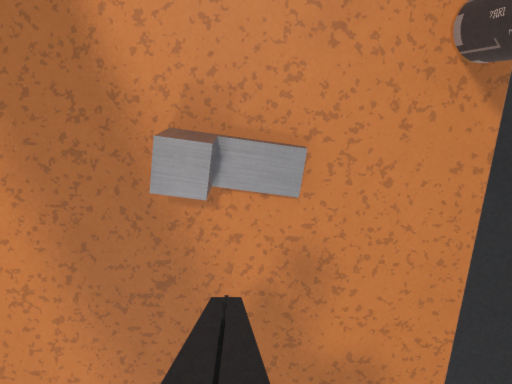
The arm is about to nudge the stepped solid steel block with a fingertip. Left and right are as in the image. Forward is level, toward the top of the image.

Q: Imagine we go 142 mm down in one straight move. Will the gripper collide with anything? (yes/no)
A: no
